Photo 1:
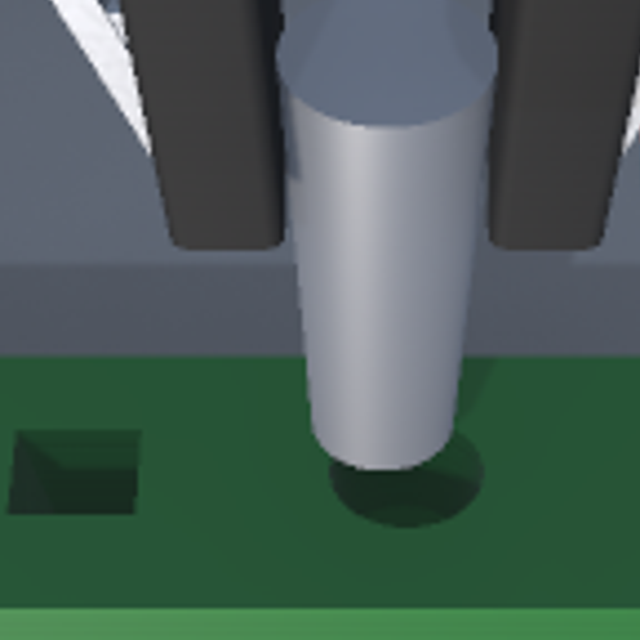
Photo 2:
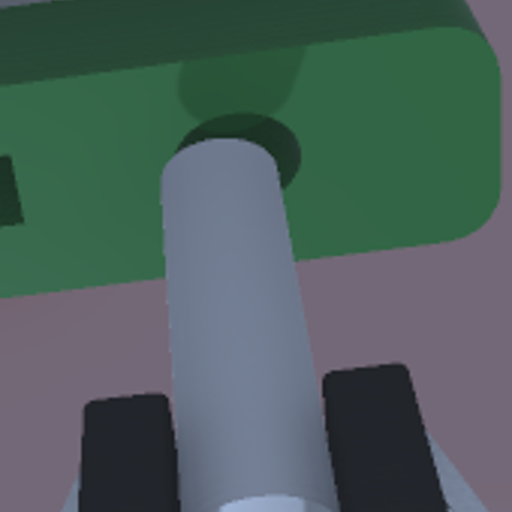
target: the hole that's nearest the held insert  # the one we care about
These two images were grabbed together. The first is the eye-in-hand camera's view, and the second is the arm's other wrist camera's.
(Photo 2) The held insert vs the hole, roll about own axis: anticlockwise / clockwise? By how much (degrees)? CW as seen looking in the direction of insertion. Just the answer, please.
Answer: 0°
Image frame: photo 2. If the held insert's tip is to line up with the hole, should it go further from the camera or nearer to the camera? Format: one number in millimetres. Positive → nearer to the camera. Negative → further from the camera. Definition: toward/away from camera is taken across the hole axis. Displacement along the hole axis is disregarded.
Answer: -1.7
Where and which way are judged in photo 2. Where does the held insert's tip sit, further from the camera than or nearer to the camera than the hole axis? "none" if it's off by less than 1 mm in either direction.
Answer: nearer
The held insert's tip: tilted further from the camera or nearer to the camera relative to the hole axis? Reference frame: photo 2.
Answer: nearer
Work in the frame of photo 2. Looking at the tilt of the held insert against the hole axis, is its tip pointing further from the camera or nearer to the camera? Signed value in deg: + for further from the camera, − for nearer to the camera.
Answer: -5
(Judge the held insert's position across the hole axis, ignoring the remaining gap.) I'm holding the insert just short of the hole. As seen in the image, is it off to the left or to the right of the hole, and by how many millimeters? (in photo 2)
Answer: To the left, 2.3 mm
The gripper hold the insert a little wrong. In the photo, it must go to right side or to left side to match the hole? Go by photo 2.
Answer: Right side
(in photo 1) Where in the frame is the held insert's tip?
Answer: (382, 420)
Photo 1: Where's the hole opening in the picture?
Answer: (406, 471)
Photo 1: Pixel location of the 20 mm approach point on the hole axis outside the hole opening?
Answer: (409, 375)
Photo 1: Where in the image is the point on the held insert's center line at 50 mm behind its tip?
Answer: (386, 140)
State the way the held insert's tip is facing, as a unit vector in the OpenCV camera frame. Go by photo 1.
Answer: [-0.01, 0.37, 0.93]
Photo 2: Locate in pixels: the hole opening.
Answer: (237, 161)
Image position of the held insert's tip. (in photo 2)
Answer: (219, 178)
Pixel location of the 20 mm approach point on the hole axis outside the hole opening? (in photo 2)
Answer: (247, 238)
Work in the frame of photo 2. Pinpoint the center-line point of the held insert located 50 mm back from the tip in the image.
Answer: (254, 466)
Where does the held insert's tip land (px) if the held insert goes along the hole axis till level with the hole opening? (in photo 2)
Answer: (216, 150)
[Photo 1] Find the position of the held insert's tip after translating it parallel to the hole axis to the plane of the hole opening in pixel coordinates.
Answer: (382, 455)
